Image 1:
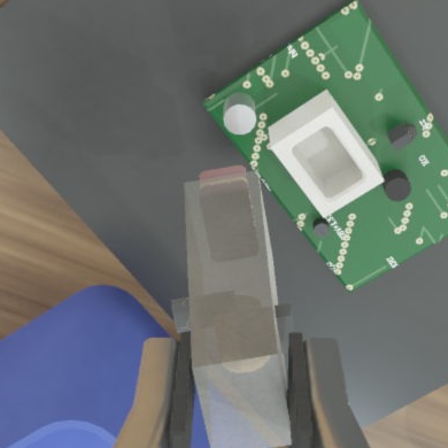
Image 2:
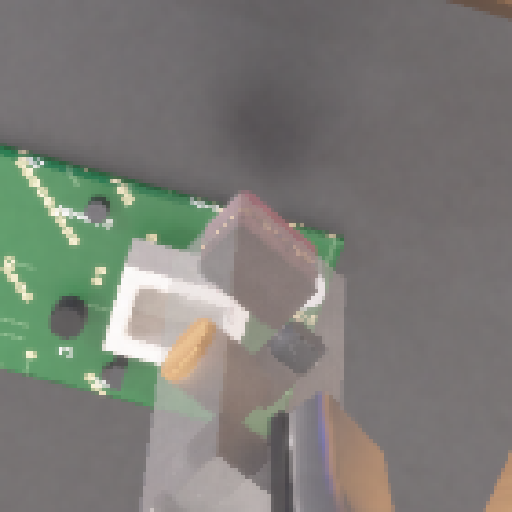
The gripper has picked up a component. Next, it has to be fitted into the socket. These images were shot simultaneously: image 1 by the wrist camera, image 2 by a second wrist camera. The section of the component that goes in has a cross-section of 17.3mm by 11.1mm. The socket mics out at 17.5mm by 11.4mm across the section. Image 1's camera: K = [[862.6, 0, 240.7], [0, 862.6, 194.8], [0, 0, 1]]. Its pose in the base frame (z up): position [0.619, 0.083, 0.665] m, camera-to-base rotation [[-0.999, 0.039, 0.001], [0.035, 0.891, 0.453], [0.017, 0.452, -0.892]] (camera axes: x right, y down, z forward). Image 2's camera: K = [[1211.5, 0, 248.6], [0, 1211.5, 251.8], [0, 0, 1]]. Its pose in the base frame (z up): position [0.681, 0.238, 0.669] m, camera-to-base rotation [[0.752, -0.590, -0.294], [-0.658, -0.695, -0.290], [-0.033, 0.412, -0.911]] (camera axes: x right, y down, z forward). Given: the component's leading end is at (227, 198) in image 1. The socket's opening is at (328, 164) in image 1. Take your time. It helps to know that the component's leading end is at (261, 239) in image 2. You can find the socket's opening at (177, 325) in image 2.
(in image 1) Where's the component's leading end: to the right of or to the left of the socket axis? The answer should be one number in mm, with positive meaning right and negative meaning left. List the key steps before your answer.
Tip at (227, 198), socket at (328, 164)
Gap along the axis ≈ 6.5 mm
Pushed straight in, it lands at (227, 187)
Its miss has a component of 102.5 px left
Scale that way ≈ 4.05 px/mm
Offset = 102.5 / 4.05 = 25.3 mm
Final answer: -25.3

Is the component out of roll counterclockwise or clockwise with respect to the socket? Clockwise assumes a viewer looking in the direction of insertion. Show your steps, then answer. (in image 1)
Across its tip, its midline runs from (206, 202) to (249, 195)
Matched to the socket, that would run from (209, 210) to (245, 187)
So it's rolled about 26° clockwise
Final answer: Clockwise

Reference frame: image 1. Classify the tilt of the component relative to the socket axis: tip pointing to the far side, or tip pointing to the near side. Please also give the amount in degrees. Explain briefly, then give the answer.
Tip at (227, 198)
50 mm back along its center line: (236, 313)
If it were straight, that would be at (228, 318)
The difference has a component of 4.5 px to the near side
At about 4.38 px/mm, that's 4.5 / 4.38 = 1.0 mm
Its rear end leans asin(1.0 / 50) = 1° that way, so its tip points to the far side
Final answer: Far side, 1 degree

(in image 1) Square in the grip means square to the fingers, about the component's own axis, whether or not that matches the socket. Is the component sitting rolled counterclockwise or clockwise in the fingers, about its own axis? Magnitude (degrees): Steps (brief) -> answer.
Across its tip, its midline runs from (206, 202) to (249, 195)
Square in the fingers, that would run from (205, 199) to (249, 198)
So it's rolled about 9° counterclockwise
Final answer: Counterclockwise, 9 degrees

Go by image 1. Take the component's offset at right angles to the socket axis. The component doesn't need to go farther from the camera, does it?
No, it doesn't.

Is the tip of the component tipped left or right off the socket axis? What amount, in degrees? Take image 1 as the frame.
Left, 2 degrees

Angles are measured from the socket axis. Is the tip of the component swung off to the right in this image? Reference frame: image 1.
No.

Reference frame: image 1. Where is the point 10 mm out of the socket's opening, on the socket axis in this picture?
(332, 182)

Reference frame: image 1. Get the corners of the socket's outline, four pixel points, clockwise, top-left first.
(289, 150), (328, 125), (366, 178), (327, 202)

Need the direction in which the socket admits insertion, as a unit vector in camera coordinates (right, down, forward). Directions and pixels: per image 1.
[-0.02, -0.45, 0.89]

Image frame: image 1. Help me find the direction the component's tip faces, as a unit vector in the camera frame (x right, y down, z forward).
[-0.05, -0.43, 0.90]

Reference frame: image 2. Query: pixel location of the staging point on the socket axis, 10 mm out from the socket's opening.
(172, 351)

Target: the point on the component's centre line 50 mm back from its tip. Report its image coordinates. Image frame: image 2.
(248, 402)

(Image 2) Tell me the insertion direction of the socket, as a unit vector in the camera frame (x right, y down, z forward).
[0.03, -0.41, 0.91]

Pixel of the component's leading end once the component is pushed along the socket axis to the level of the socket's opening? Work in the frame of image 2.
(261, 224)
